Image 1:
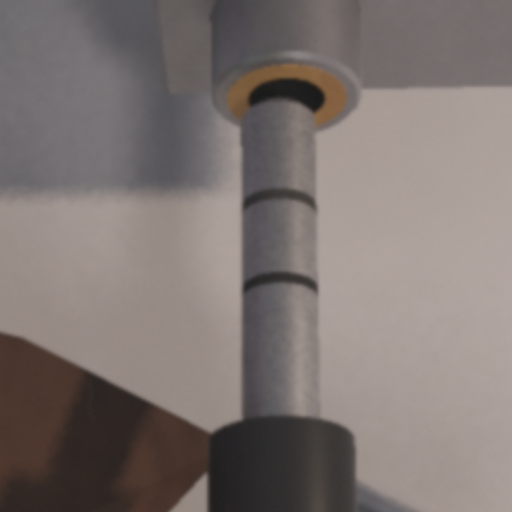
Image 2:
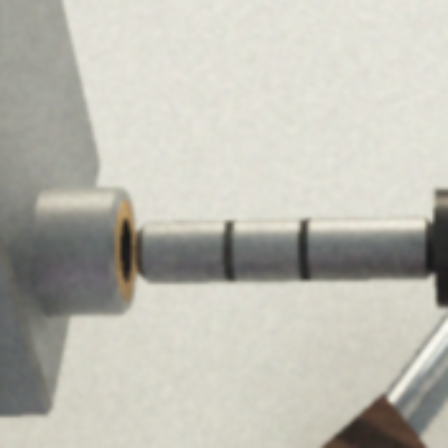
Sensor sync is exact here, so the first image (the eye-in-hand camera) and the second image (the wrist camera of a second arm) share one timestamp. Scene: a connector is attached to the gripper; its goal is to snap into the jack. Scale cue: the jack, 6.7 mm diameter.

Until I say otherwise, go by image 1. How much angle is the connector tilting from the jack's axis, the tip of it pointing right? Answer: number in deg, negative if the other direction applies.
0

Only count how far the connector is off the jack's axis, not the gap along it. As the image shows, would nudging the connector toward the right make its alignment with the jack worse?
No

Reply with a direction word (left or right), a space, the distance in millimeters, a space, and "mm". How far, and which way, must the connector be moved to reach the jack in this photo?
right 0.8 mm

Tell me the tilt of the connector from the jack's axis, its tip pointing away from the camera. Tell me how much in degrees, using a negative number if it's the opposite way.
0
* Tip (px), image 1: x=277, y=111
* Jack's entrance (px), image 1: x=286, y=99
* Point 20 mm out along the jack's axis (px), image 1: x=289, y=313
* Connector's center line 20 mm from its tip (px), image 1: x=280, y=327
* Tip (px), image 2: x=138, y=252
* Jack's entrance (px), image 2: x=126, y=250
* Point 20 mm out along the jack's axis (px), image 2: x=322, y=247
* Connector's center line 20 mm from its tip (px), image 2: x=336, y=249
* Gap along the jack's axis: 1.5 mm
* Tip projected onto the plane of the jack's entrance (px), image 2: x=124, y=253
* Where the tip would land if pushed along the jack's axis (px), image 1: x=277, y=96

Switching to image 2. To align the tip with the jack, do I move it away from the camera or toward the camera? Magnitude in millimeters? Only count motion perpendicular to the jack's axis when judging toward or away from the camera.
Away, 0.8 mm
